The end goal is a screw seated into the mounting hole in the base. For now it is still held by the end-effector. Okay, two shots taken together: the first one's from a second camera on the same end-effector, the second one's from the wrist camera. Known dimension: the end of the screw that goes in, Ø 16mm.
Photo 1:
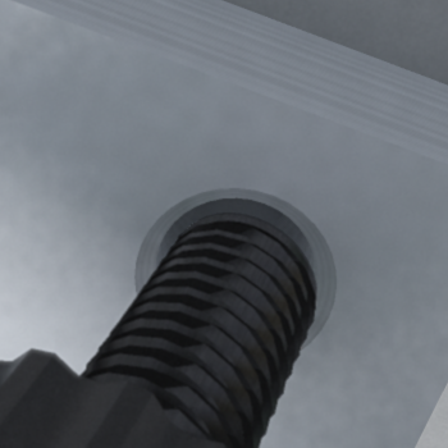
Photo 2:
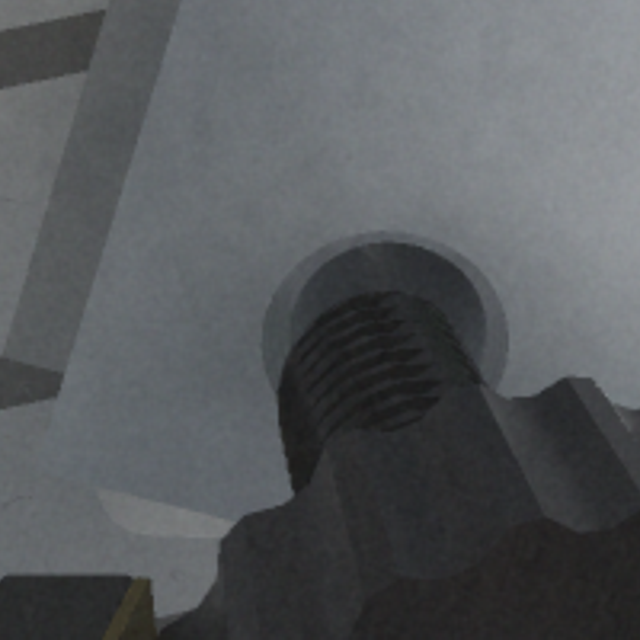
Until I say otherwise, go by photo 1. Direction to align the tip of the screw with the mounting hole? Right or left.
Left
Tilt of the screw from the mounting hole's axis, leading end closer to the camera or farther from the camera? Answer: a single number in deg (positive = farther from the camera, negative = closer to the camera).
-4
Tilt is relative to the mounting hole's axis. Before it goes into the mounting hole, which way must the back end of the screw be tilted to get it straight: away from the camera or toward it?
The back end must be tilted 4° toward the camera.
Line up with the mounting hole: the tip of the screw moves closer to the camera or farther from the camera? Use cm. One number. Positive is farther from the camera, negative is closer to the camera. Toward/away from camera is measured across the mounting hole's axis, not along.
0.16
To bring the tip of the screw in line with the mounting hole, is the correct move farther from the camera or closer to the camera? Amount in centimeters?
Farther, 0.16 cm
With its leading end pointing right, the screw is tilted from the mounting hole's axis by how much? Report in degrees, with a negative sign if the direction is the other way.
17
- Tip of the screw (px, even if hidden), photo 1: (243, 279)
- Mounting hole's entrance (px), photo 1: (234, 281)
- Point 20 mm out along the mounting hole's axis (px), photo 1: (233, 399)
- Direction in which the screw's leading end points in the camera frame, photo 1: [0.37, -0.29, 0.88]
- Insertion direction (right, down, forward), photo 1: [0.08, -0.24, 0.97]
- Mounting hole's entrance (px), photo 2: (386, 344)
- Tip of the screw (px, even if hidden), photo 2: (372, 377)
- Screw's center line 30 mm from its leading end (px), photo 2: (450, 597)
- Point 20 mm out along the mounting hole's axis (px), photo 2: (348, 498)
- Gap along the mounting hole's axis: 0.24 cm
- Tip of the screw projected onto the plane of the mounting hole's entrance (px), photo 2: (376, 361)
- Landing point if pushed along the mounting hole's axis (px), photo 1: (243, 267)
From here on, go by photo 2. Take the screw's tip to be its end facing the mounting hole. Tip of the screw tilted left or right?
Left
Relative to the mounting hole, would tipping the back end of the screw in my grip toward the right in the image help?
No
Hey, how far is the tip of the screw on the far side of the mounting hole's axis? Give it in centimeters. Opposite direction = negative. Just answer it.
0.18
